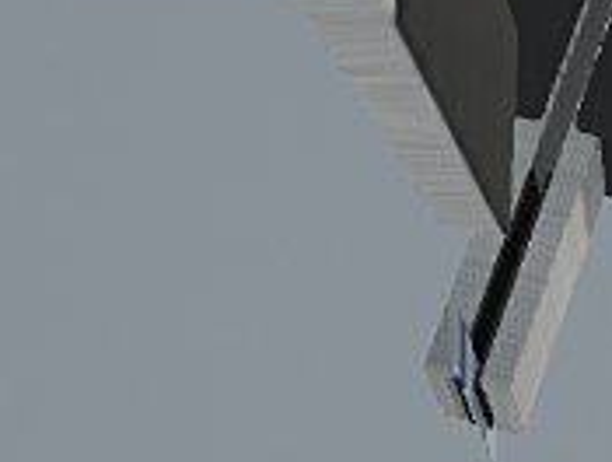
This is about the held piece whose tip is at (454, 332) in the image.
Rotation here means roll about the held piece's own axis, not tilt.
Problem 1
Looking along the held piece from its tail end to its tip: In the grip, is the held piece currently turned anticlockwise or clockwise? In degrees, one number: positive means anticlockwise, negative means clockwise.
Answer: -18.4
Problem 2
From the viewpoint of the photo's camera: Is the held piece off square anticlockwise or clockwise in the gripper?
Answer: anticlockwise
